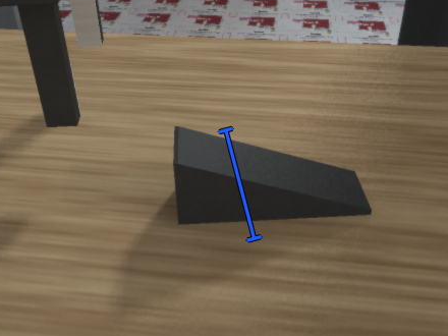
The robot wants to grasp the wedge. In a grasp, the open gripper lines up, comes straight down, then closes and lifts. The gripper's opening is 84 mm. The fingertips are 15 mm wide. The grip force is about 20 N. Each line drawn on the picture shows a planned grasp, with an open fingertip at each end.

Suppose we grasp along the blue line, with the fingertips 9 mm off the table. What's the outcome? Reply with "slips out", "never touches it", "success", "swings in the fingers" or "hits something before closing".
success
